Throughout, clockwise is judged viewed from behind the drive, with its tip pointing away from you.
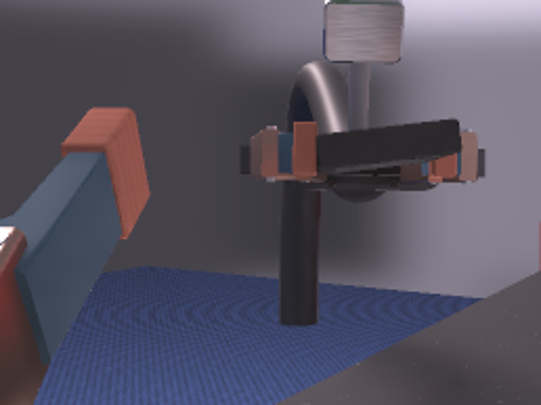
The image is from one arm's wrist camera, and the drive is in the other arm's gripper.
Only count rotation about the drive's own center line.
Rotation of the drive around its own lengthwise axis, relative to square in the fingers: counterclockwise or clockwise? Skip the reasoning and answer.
clockwise
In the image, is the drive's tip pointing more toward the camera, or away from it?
toward
